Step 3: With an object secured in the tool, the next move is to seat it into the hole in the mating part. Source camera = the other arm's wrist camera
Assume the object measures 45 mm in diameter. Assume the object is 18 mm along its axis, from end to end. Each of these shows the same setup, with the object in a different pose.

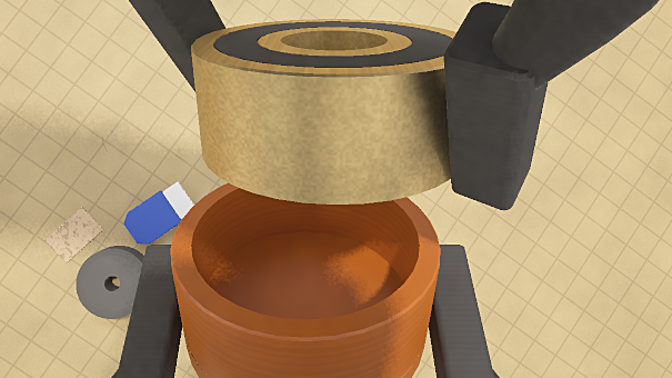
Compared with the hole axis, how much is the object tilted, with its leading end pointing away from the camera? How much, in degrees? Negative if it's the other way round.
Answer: -5

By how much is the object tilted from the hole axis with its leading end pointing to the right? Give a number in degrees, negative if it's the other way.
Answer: 1

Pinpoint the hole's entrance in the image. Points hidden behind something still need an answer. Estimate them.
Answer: (305, 232)

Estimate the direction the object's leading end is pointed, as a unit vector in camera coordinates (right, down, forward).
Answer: [0.01, 0.91, 0.42]

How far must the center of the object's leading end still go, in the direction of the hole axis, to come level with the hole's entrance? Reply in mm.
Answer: 21.8 mm

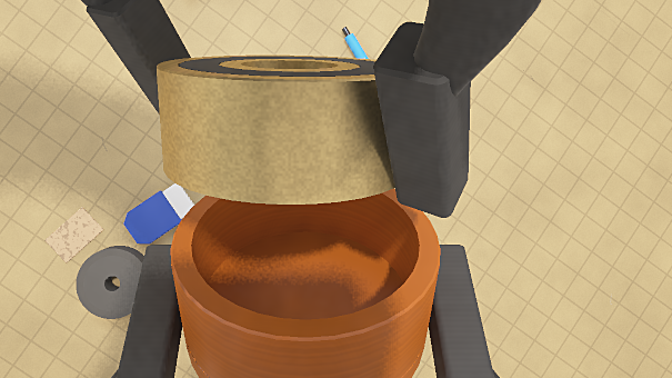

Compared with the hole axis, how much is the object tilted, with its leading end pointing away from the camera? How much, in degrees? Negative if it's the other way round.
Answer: -14

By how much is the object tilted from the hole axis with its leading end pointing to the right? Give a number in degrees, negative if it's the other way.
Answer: -1

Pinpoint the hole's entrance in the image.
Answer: (305, 232)

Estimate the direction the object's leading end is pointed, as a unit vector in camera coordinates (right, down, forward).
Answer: [-0.02, 0.96, 0.29]

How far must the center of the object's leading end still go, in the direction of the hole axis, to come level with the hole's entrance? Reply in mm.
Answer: 16.4 mm

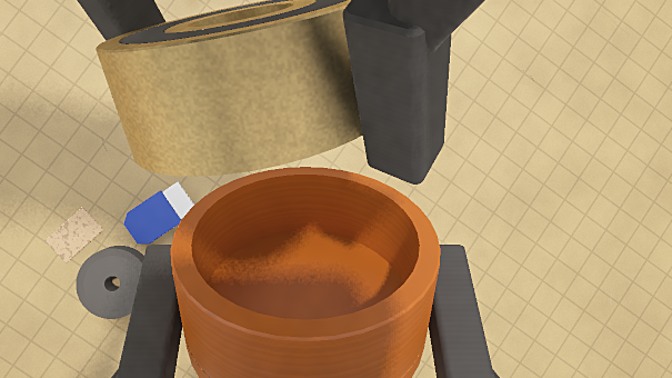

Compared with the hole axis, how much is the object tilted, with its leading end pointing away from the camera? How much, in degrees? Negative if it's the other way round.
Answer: -8

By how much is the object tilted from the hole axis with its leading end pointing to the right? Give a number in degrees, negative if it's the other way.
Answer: 10

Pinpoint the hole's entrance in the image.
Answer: (305, 232)

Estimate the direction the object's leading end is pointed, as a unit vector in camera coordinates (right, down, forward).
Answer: [0.18, 0.90, 0.39]

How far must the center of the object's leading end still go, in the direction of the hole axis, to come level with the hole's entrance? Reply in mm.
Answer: 25.7 mm

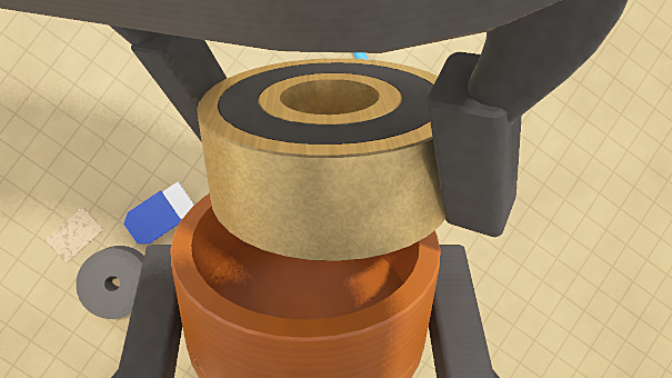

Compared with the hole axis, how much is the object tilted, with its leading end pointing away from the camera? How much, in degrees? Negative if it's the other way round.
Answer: -2

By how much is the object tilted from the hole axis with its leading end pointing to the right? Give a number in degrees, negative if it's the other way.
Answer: 2

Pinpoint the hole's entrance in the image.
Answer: (305, 232)

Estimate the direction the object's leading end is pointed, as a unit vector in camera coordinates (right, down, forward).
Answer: [0.04, 0.87, 0.48]

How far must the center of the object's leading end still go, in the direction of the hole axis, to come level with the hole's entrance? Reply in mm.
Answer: 11.9 mm

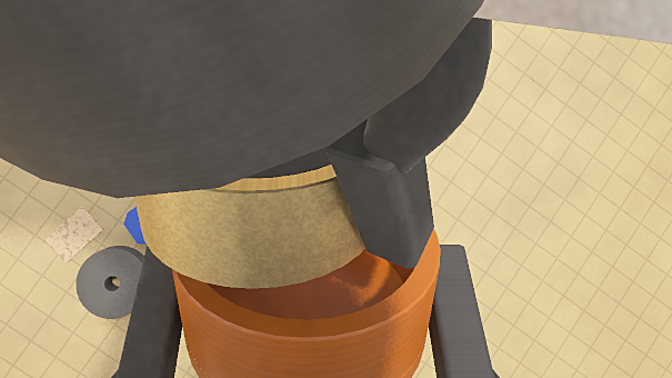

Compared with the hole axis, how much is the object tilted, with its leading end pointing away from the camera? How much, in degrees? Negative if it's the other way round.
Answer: 0

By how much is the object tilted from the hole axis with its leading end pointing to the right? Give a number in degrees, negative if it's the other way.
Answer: 0

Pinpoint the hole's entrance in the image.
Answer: (305, 232)

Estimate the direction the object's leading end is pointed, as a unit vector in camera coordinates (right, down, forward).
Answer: [-0.01, 0.86, 0.51]

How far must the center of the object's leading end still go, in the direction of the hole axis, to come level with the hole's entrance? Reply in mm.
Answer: 7.7 mm
